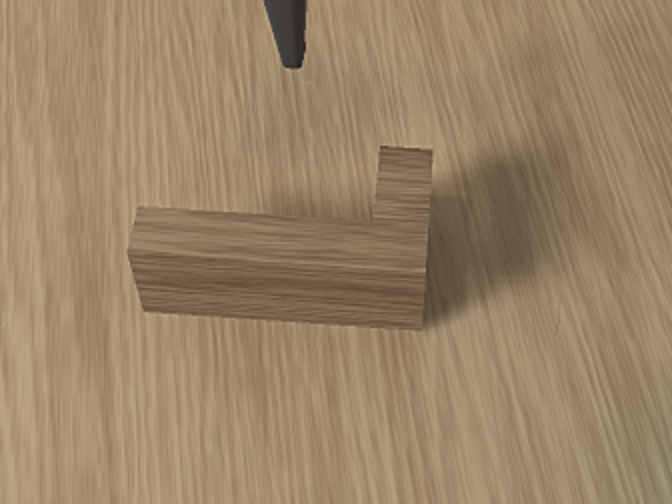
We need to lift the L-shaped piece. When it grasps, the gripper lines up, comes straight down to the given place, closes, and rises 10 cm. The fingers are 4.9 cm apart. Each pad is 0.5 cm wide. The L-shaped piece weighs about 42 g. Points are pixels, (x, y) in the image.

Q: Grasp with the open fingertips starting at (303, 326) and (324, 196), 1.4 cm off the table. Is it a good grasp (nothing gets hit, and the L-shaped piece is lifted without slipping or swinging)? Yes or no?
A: Yes
